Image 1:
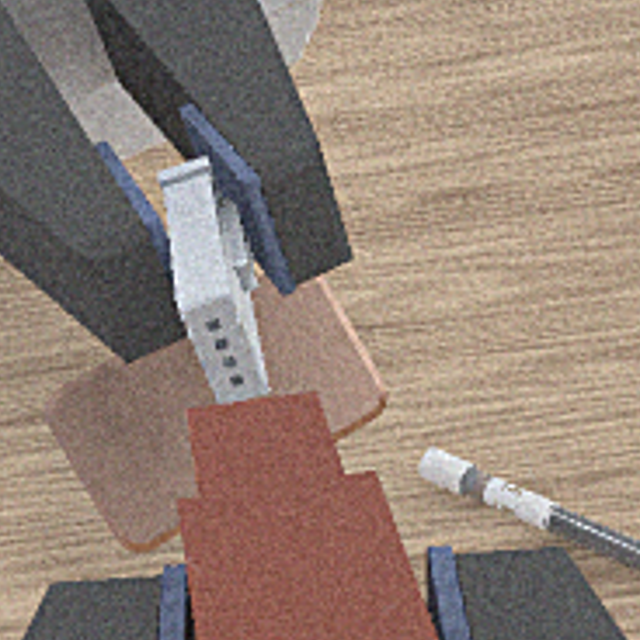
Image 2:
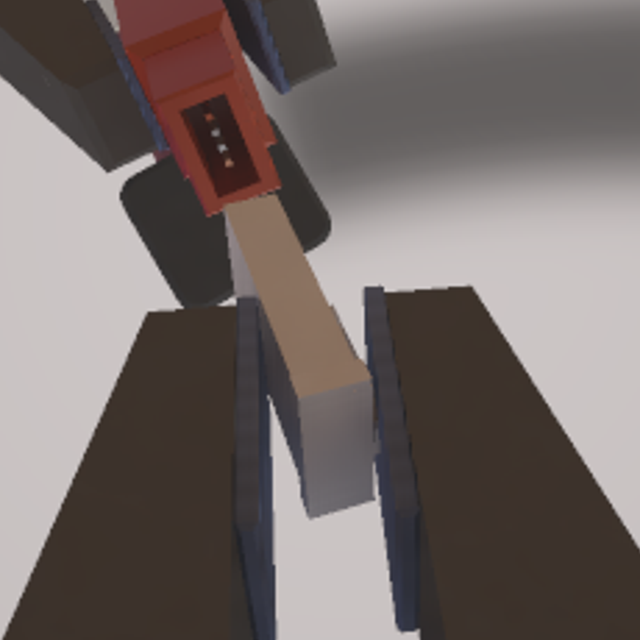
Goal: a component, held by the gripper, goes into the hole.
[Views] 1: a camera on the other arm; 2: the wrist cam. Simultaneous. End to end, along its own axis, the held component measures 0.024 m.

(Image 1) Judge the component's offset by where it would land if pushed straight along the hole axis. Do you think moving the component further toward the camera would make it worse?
No
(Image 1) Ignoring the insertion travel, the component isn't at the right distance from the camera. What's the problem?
It's too far from the camera.
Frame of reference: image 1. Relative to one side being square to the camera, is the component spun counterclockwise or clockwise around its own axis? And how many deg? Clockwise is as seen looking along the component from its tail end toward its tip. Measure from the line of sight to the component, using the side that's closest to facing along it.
Clockwise, 11°
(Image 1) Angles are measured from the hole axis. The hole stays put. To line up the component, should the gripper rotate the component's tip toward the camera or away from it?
Rotate the tip 3° toward the camera.
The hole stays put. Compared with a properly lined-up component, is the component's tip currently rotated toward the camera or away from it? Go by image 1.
The tip is rotated 3° away from the camera.
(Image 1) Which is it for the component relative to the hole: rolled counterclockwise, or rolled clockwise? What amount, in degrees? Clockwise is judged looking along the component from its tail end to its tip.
Clockwise, 14°
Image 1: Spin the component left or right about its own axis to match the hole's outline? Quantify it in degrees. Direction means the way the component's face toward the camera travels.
Right, 14°
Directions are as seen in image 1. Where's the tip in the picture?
[225, 353]
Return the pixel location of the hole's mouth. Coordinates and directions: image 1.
[259, 486]
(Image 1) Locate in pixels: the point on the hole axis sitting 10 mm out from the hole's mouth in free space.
[240, 408]
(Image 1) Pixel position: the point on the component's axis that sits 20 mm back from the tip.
[206, 237]
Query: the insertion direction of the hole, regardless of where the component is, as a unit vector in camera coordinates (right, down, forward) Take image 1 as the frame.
[0.19, 0.58, -0.79]
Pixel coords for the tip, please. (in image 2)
[254, 248]
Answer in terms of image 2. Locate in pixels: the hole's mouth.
[221, 147]
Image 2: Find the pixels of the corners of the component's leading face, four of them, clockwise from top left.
[222, 203], [274, 191], [284, 291], [235, 302]
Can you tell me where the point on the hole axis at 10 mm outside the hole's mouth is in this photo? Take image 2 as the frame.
[238, 197]
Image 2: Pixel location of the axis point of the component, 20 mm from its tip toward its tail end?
[322, 413]
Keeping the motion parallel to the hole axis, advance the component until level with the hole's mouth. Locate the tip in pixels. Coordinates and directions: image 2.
[216, 136]
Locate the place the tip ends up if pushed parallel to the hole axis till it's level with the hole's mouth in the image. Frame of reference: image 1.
[260, 502]
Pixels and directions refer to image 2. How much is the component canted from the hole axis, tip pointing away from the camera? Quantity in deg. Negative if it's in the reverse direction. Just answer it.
-3
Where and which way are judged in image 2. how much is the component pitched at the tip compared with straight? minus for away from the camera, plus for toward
+3°
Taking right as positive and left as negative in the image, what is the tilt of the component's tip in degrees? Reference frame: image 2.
-2°
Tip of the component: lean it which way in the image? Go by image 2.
Right
